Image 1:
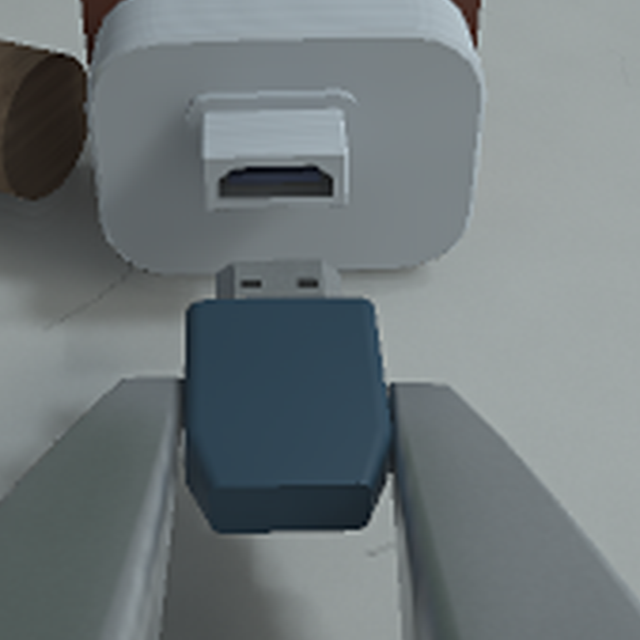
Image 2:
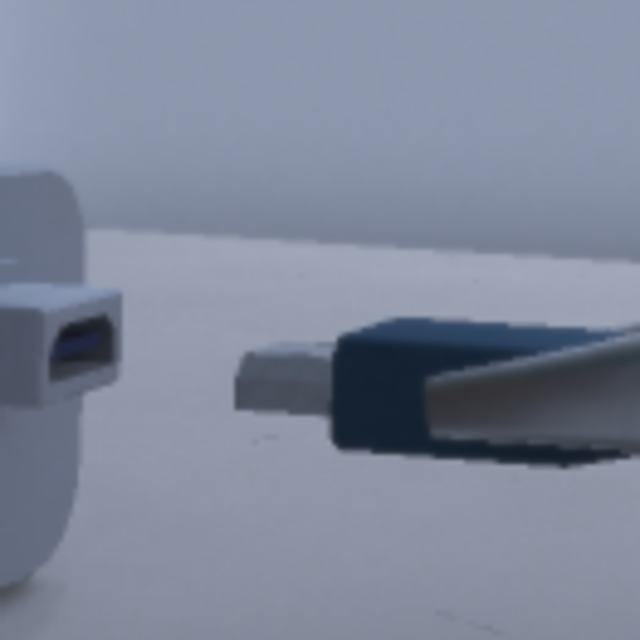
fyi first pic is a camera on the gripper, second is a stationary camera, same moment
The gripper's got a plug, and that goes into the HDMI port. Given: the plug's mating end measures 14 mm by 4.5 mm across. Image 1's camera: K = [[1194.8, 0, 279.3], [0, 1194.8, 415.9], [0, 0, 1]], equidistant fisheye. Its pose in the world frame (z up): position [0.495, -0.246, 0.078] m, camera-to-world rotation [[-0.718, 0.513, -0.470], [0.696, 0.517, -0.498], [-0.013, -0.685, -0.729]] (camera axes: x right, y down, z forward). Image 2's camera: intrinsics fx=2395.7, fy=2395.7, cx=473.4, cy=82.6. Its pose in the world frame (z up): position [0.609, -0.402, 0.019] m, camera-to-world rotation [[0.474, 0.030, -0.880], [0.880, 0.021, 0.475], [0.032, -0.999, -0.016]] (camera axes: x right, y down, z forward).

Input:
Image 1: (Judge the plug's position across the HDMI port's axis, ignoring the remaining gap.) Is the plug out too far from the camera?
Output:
Yes

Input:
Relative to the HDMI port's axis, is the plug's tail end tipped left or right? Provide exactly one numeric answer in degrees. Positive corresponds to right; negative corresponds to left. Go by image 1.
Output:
0

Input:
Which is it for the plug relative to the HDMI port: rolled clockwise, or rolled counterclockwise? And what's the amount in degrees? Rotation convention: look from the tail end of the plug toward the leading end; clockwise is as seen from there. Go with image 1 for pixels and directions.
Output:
Clockwise, 1°
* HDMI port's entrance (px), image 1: (275, 182)
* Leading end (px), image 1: (277, 274)
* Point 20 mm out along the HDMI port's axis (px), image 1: (281, 287)
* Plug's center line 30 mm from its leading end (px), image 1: (288, 477)
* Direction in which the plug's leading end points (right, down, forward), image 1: [-0.04, -0.73, 0.68]
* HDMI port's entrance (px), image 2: (83, 346)
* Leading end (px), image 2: (261, 373)
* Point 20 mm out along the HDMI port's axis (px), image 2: (306, 361)
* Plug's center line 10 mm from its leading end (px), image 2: (375, 381)
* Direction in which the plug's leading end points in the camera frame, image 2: [-0.97, -0.04, 0.24]
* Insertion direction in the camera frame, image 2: [-0.97, -0.04, 0.24]
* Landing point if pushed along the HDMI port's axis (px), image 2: (81, 361)
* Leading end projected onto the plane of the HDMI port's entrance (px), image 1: (272, 190)

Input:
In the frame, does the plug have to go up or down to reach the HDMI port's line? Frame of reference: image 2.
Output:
It has to go up in the frame.

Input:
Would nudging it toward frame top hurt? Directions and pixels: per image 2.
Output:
No

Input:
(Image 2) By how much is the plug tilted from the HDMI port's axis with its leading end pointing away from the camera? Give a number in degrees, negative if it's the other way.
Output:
0
